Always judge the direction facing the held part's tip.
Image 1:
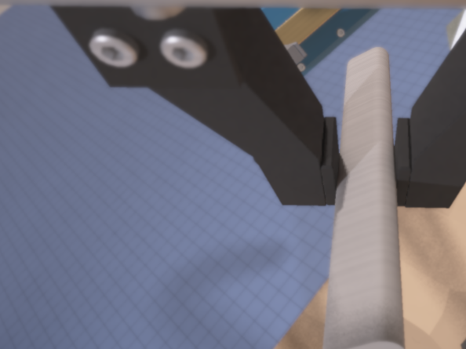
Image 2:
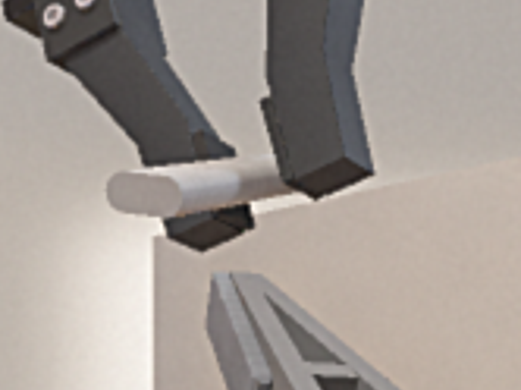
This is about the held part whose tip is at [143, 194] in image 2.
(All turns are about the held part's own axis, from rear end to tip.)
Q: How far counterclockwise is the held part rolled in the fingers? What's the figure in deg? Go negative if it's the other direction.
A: -29.6
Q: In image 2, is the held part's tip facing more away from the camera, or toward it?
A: Toward
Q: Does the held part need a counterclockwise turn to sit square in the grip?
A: Yes
